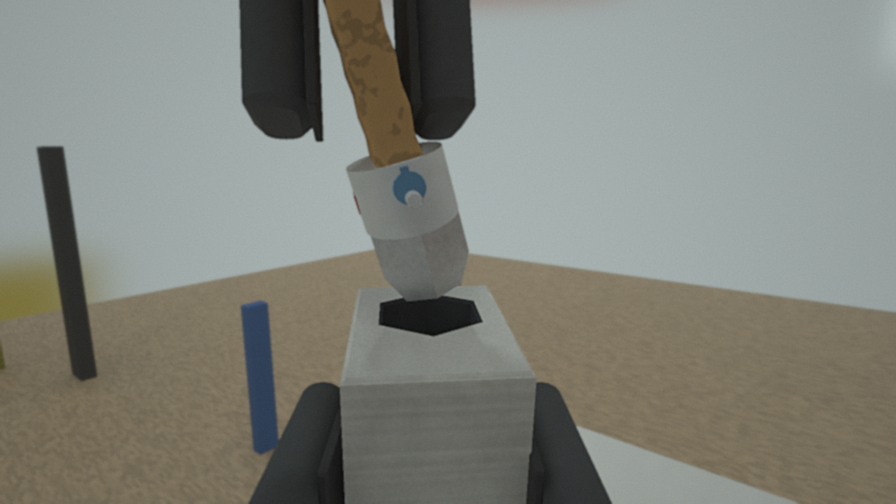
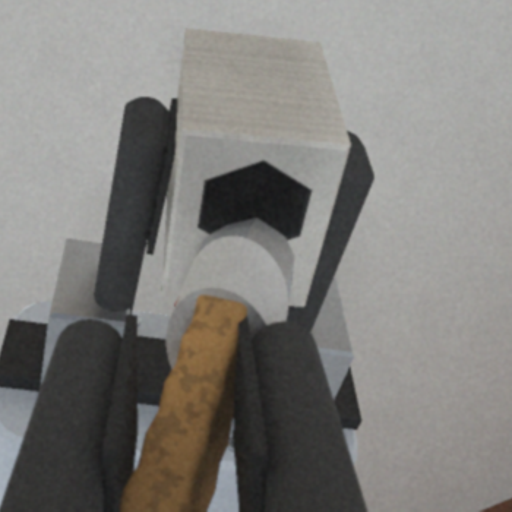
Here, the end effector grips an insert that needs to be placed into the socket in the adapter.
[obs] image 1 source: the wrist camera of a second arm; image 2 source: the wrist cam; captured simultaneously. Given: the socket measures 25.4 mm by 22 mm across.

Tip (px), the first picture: (431, 286)
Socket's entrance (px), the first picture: (429, 312)
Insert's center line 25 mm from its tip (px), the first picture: (400, 180)
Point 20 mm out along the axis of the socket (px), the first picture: (429, 229)
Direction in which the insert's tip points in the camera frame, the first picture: [0.25, 0.92, 0.31]
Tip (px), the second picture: (254, 243)
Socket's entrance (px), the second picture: (253, 209)
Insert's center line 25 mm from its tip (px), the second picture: (226, 331)
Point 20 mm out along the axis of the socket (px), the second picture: (260, 274)
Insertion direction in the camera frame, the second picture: [0.00, -0.57, 0.82]
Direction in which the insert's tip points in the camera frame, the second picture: [0.27, -0.55, 0.79]
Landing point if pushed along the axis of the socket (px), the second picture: (252, 220)
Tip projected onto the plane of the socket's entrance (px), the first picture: (431, 317)
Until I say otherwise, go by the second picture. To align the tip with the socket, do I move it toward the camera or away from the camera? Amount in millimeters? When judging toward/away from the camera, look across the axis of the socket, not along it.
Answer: 3.3 mm toward
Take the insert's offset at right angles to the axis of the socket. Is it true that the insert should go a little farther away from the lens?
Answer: No
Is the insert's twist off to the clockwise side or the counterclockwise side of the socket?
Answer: counterclockwise
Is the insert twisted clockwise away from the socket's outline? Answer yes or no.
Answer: No
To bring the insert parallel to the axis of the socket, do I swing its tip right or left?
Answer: Left
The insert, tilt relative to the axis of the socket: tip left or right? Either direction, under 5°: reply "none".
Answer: Right
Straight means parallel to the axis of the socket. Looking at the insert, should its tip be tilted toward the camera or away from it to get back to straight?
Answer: toward
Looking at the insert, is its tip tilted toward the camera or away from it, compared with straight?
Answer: away
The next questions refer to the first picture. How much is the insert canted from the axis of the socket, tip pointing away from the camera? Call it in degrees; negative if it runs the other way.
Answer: 3
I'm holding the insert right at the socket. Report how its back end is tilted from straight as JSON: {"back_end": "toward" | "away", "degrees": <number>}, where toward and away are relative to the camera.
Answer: {"back_end": "toward", "degrees": 3}
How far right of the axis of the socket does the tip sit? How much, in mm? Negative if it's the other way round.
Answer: 0.5
